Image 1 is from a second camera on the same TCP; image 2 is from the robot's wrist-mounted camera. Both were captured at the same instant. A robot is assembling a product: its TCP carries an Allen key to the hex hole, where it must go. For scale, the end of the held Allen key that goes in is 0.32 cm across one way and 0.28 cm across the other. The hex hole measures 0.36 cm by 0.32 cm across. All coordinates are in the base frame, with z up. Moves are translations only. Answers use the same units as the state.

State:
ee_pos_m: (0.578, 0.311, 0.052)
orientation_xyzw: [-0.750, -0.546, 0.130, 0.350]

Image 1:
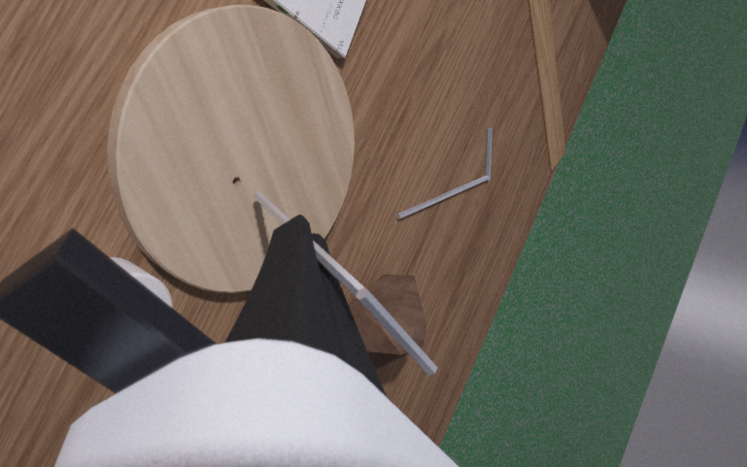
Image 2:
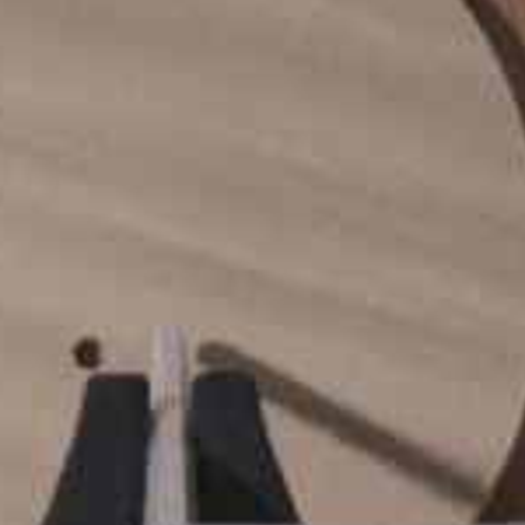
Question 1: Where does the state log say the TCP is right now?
(0.578, 0.311, 0.052)
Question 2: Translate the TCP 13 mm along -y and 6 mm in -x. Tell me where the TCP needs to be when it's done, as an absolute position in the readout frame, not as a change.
(0.572, 0.298, 0.052)
